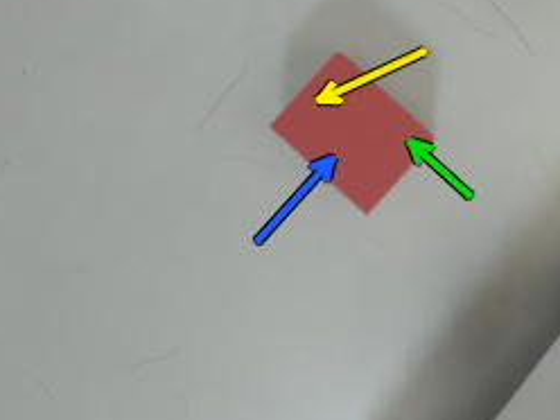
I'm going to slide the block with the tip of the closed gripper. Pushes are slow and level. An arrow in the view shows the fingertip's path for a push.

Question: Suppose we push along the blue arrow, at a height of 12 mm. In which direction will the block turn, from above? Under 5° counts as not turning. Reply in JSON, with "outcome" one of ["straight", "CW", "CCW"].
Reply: {"outcome": "straight"}
